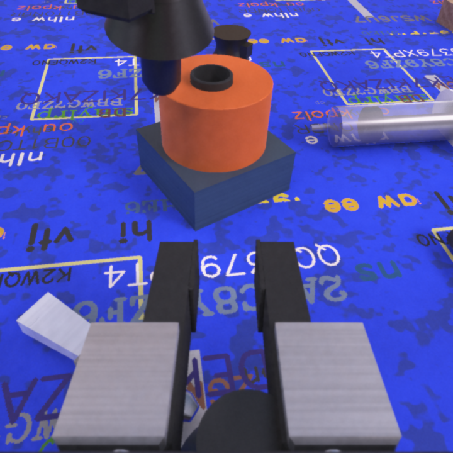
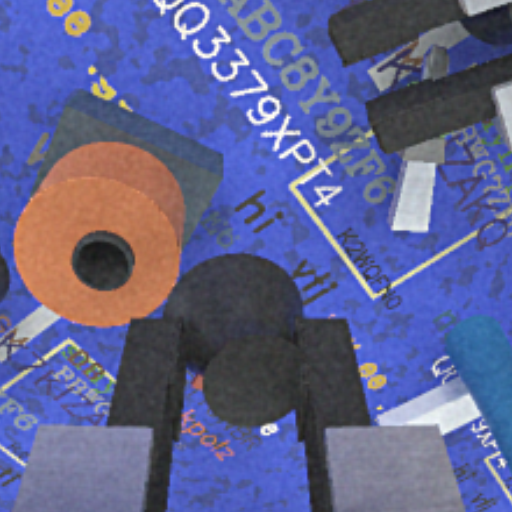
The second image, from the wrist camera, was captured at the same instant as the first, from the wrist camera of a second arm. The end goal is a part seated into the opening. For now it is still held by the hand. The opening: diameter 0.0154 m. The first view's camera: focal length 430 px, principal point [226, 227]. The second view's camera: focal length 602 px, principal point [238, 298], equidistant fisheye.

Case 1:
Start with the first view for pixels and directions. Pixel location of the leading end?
[161, 86]

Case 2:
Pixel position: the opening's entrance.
[211, 73]

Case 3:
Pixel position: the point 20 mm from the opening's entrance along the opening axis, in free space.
[212, 23]

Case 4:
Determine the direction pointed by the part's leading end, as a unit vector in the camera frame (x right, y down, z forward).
[-0.11, 0.55, 0.83]

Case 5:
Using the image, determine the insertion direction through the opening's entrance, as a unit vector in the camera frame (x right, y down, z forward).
[-0.04, 0.70, 0.71]

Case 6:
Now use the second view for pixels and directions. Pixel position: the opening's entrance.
[101, 264]

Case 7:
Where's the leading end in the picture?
[220, 283]

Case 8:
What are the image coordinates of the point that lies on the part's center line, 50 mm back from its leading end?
[256, 382]

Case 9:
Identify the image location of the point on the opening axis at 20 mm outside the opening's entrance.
[89, 303]

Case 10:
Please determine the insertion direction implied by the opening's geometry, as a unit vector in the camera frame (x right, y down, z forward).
[-0.03, -0.54, 0.84]

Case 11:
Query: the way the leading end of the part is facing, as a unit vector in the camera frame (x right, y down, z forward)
[-0.17, -0.41, 0.90]

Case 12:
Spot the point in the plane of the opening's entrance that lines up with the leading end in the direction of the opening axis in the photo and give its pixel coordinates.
[220, 267]

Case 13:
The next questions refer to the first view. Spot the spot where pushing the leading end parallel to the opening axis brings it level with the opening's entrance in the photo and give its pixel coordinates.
[163, 107]

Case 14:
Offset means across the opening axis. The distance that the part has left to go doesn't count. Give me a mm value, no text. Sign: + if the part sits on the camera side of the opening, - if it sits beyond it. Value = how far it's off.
27.6

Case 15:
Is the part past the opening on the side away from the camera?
No

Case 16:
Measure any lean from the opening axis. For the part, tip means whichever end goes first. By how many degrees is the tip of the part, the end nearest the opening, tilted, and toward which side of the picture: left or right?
3.0° to the left

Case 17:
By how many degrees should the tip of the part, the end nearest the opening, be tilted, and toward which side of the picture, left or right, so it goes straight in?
3.0° to the right

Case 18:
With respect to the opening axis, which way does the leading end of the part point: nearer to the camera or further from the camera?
Further

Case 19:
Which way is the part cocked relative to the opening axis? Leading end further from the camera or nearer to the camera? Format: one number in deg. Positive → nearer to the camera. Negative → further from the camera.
-11.1

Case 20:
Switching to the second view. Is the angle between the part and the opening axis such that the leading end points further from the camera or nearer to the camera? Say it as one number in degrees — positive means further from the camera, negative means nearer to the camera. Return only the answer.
9.9

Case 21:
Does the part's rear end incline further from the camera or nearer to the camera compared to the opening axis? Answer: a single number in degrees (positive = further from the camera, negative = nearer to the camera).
-9.9

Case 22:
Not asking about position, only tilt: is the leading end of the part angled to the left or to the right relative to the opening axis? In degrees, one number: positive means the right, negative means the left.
-5.9

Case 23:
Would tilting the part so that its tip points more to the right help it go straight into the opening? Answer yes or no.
yes
